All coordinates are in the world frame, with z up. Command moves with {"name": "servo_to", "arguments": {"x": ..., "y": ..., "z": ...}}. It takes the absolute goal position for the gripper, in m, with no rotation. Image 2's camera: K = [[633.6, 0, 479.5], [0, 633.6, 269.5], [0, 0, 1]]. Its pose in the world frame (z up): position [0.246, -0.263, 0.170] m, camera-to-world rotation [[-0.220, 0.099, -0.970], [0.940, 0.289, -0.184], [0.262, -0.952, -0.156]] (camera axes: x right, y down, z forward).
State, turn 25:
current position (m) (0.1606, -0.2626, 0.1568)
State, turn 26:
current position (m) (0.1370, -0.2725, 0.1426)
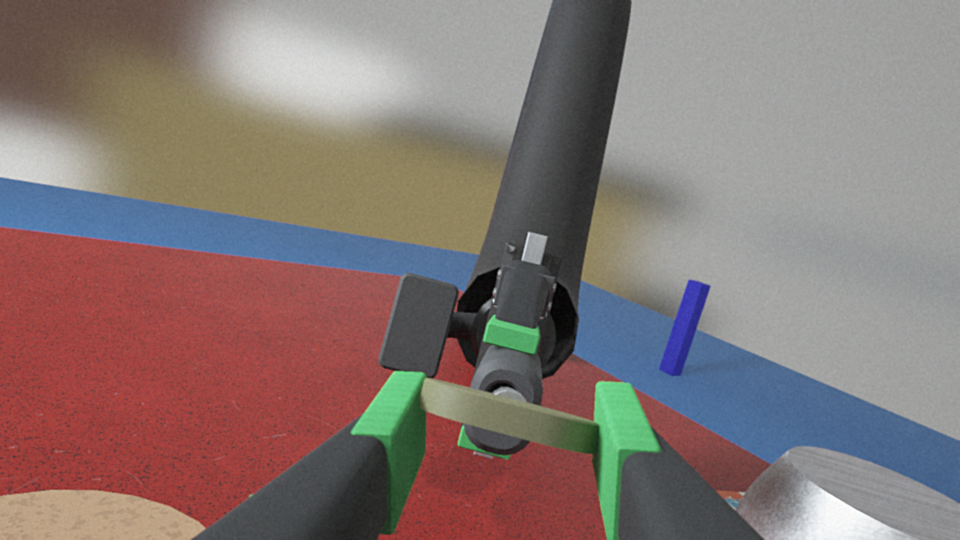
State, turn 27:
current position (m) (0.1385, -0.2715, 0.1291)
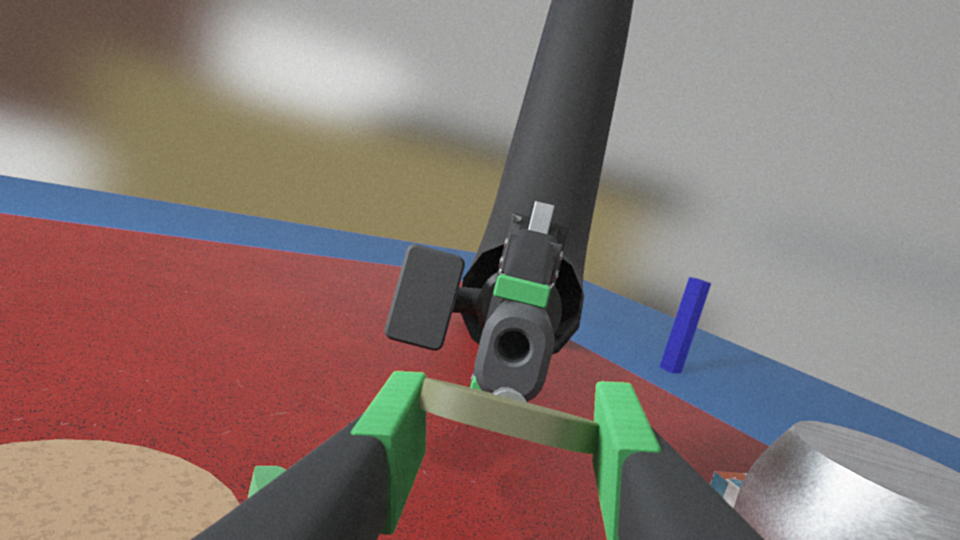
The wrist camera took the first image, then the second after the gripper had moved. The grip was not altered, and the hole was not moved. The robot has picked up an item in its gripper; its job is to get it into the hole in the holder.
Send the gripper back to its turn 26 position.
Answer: {"name": "servo_to", "arguments": {"x": 0.1370, "y": -0.2725, "z": 0.1426}}
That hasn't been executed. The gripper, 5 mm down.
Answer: {"name": "servo_to", "arguments": {"x": 0.1385, "y": -0.2715, "z": 0.1241}}
